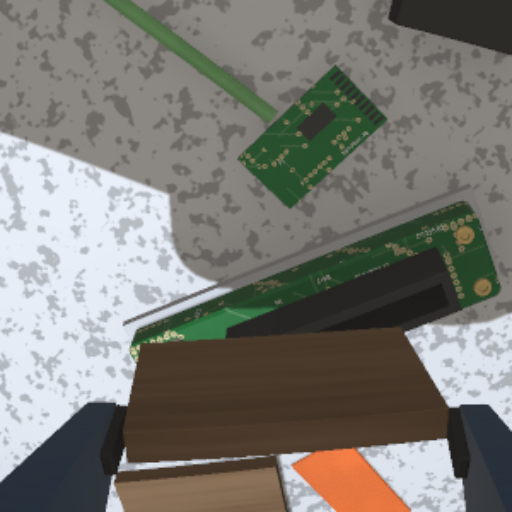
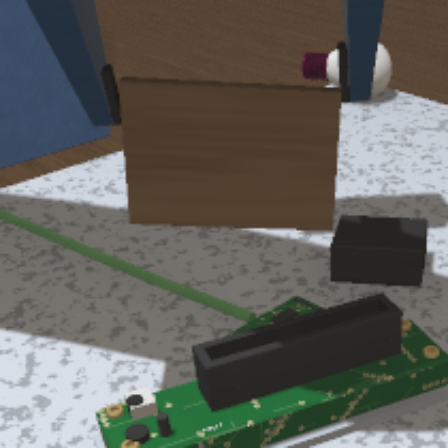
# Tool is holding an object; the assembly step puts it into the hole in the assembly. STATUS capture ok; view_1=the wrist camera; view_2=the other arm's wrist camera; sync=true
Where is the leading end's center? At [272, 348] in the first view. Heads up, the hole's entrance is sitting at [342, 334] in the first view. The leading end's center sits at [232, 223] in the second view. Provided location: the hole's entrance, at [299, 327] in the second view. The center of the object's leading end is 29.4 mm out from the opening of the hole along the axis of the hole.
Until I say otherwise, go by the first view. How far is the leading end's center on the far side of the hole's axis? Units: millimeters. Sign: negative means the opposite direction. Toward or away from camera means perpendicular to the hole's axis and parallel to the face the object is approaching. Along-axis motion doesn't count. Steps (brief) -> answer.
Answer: The first view: leading end at [272, 348], hole at [342, 334]
The second view: leading end at [232, 223], hole at [299, 327]
Let g be the gap along the axis, d the offset away from the first view's camera, and s the offset to the right in the first view
s ≈ -17.6 mm
In the first view it looks 0.9 mm out along the axis: 0.5 g + 0.86 d + 0.07 s = 0.9
In the second view it looks 32.1 mm out along the axis: 0.84 g - 0.55 d + 0.03 s = 32.1
Solving: g = 29.3 mm, d = -14.6 mm
Answer: -14.6

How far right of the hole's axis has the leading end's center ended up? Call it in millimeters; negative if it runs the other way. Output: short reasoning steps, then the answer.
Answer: Leading end at [272, 348], hole at [342, 334]
Gap along the axis ≈ 29.4 mm
Pushed straight in, it lands at [273, 291]
Its miss has a component of 65.3 px left
Scale that way ≈ 3.7 px/mm
Offset = 65.3 / 3.7 = 17.6 mm
Answer: -17.6

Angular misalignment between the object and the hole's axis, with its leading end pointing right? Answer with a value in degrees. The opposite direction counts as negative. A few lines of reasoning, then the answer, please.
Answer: Leading end at [272, 348]
30 mm back along its center line: [284, 412]
If it were straight, that would be at [270, 427]
The difference has a component of 14.7 px right
At about 5.13 px/mm, that's 14.7 / 5.13 = 2.9 mm
Its tail end leans asin(2.9 / 30) = 6° that way, so its leading end points left
Answer: -6

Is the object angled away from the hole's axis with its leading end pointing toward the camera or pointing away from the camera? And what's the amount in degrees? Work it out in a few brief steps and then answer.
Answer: If it were straight, the object would be seen about 31° from end-on
It's seen about 25° from end-on
Its tail end leans 31 - 25 = 6° toward the camera, so its leading end points away from the camera
Answer: away, 6°

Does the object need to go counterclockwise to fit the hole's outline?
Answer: Yes

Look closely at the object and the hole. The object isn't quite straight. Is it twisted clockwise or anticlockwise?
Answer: clockwise
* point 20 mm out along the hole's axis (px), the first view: [347, 374]
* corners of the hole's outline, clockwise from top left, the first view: [236, 362], [441, 284], [449, 306], [247, 382]
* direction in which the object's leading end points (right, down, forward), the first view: [-0.14, -0.32, 0.94]
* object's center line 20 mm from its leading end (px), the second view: [232, 156]
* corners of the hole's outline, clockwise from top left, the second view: [203, 347], [379, 298], [390, 308], [211, 360]
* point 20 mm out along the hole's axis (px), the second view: [296, 270]
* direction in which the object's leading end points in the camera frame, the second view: [-0.06, 0.84, 0.54]
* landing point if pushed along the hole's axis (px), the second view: [242, 307]

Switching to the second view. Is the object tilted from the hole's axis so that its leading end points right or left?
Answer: left
